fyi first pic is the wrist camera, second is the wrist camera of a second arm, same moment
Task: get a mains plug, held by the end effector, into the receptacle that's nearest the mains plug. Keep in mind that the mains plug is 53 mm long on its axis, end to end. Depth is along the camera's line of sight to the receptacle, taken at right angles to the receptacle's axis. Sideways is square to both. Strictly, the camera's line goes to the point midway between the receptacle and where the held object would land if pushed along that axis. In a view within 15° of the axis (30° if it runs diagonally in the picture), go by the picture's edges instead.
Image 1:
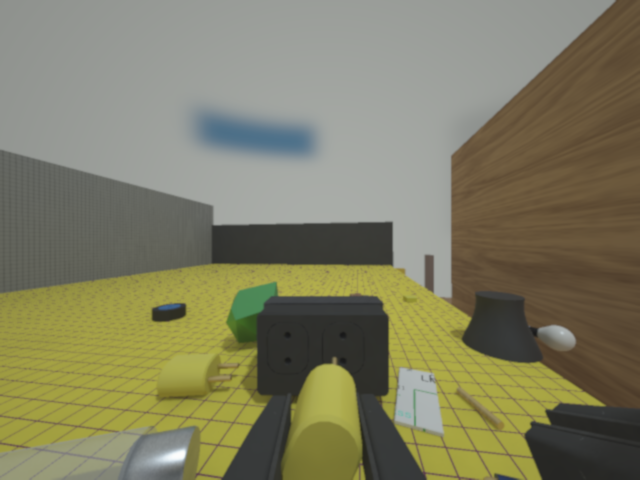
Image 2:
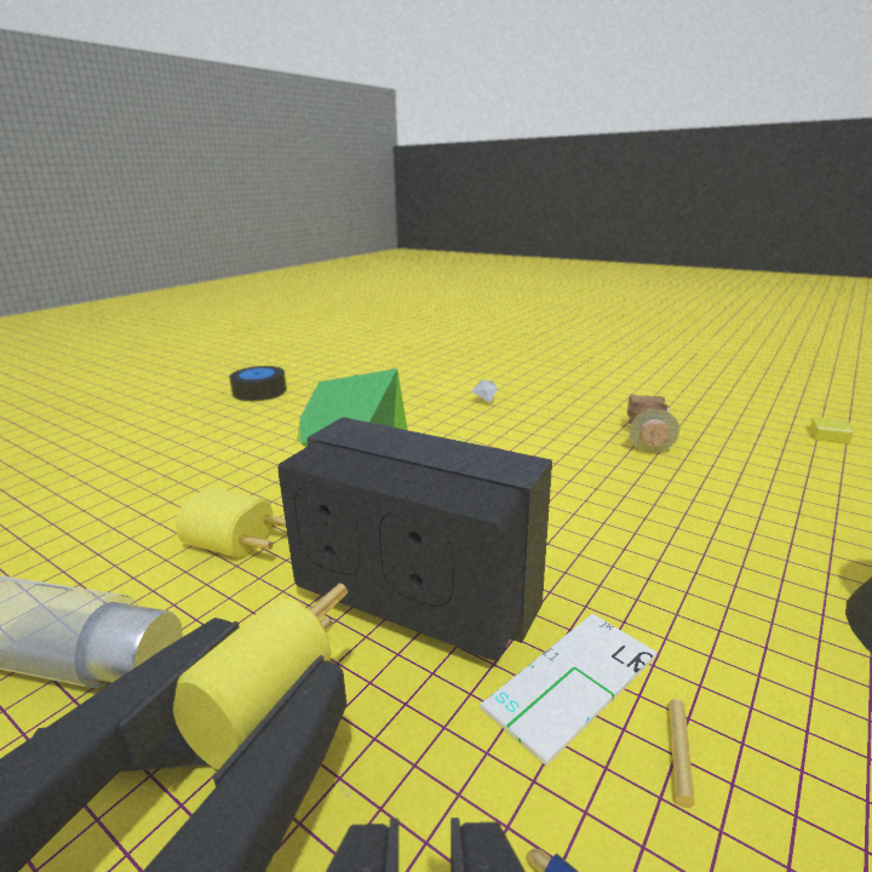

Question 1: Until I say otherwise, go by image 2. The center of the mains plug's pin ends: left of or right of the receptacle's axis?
left
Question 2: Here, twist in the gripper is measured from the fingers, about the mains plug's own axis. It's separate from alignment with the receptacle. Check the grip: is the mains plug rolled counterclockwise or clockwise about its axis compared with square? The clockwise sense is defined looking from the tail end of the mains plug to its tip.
clockwise
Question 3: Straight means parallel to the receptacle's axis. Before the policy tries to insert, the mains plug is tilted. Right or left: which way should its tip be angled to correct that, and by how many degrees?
Left, 2 degrees
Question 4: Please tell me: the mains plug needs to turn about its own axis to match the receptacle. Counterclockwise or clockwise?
counterclockwise
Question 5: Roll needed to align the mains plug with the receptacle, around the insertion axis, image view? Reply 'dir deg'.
ccw 25
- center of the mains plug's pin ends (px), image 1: [327, 375]
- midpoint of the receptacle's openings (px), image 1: [343, 348]
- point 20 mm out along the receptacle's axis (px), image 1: [345, 363]
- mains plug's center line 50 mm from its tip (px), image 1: [321, 456]
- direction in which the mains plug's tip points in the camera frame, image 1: [0.06, 0.00, 1.00]
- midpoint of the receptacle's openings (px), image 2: [415, 560]
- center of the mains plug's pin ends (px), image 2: [335, 605]
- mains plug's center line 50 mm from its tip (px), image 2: [214, 717]
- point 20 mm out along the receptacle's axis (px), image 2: [386, 591]
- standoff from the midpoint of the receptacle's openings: 34 mm
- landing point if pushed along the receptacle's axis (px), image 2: [390, 551]
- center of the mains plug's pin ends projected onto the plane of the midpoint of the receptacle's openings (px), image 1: [328, 347]
